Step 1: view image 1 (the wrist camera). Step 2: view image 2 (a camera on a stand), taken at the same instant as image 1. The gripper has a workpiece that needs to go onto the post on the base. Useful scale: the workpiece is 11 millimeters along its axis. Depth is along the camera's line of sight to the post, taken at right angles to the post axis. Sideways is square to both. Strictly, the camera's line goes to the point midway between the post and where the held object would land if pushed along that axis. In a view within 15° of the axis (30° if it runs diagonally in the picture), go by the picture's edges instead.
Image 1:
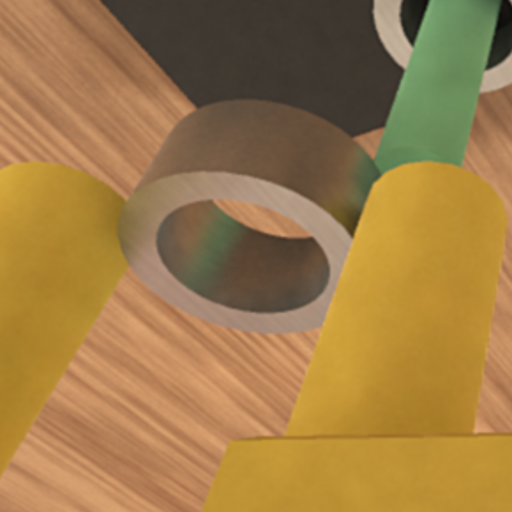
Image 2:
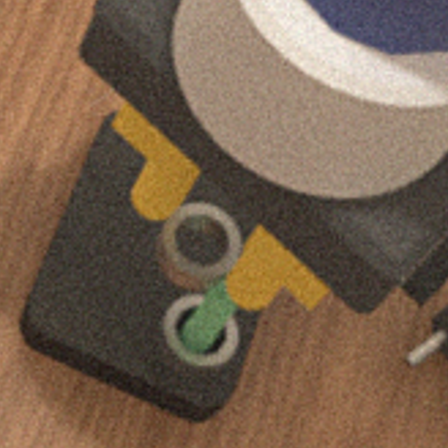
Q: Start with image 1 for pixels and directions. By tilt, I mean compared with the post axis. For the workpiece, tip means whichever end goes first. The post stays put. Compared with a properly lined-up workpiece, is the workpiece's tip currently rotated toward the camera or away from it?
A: The tip is rotated 2° toward the camera.
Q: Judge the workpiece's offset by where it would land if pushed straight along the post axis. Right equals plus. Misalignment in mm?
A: -12.5 mm
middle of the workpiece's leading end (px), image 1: (278, 184)
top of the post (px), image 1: (413, 181)
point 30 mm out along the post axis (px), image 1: (345, 411)
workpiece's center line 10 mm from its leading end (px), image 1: (248, 251)
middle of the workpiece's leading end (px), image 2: (193, 254)
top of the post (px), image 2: (229, 289)
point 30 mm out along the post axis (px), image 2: (257, 248)
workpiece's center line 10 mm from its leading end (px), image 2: (201, 241)
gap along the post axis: 0.5 mm
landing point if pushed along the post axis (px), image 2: (193, 254)
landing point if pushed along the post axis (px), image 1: (280, 181)
